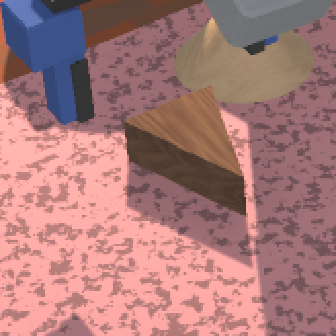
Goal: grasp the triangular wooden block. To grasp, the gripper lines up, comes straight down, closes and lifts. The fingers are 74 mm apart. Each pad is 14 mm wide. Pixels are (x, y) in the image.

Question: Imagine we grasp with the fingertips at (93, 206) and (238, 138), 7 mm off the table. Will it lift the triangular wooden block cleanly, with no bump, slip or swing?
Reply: Yes
